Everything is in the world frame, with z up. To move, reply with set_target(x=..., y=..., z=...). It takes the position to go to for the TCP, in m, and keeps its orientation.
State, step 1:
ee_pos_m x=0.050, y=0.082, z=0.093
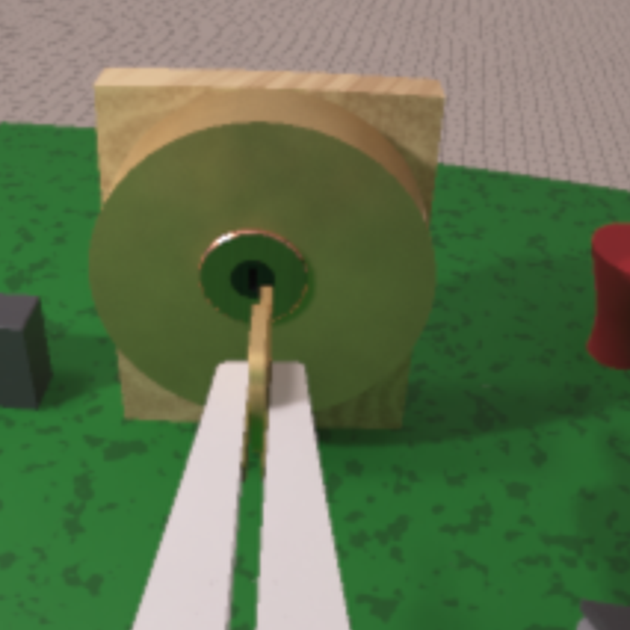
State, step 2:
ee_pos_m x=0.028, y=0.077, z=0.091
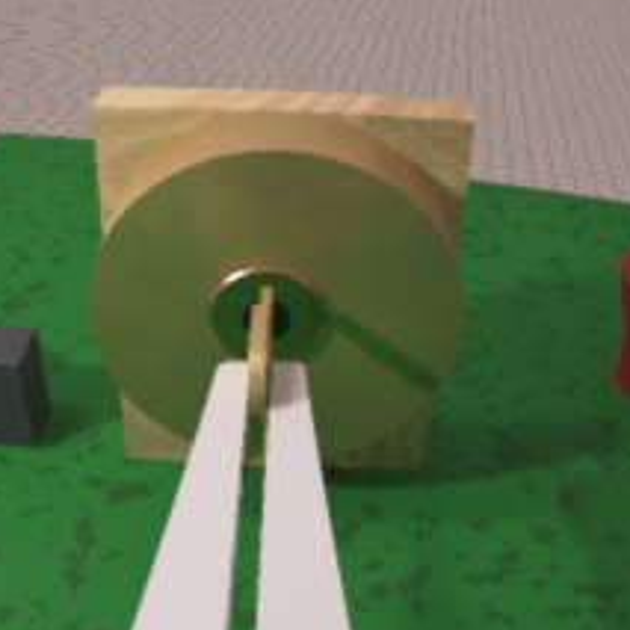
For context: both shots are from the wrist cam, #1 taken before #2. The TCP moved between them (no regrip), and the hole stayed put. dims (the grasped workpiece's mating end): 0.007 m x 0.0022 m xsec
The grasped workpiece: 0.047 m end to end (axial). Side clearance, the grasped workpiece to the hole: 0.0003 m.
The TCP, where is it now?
x=0.028, y=0.077, z=0.091
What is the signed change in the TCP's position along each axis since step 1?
x=-0.022, y=-0.005, z=-0.002
